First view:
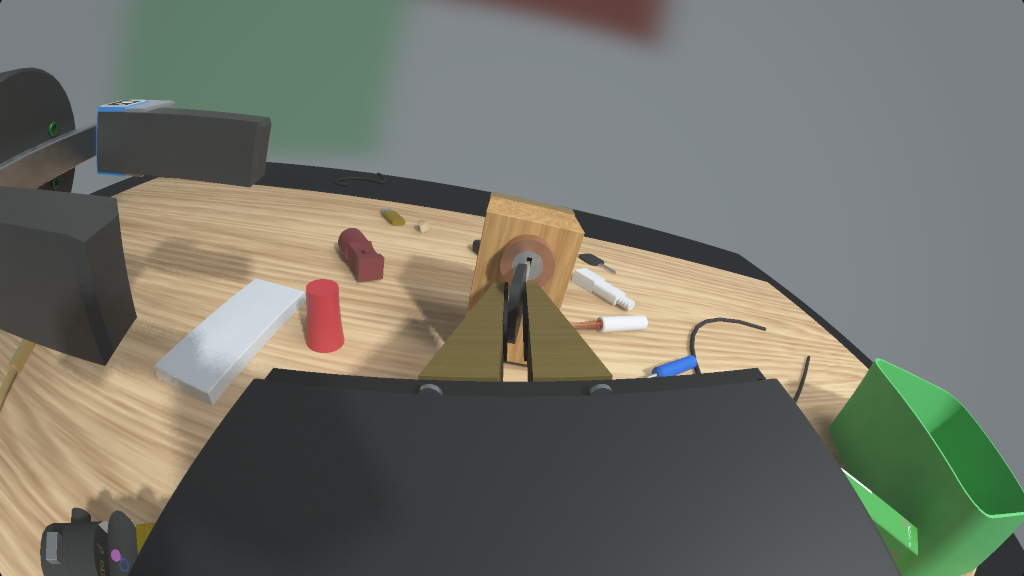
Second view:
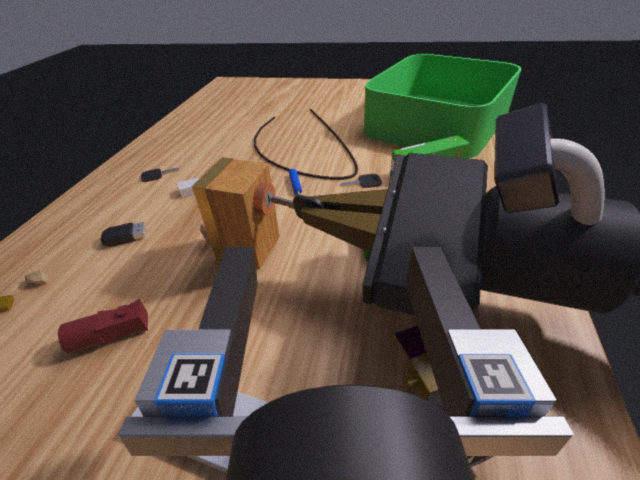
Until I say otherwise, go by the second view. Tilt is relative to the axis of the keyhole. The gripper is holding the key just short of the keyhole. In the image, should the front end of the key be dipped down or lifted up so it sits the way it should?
down
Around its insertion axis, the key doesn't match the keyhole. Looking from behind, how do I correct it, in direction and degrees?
Clockwise by 8.4°
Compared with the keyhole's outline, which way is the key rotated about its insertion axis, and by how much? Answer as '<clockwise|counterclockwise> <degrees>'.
counterclockwise 8.4
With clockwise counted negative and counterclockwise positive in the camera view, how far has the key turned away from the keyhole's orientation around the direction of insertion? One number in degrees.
+8.4°
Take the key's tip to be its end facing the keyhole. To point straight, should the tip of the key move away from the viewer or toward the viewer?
toward
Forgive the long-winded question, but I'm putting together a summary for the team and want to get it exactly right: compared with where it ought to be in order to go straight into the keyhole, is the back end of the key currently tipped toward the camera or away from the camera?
Toward
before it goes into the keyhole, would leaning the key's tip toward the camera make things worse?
no
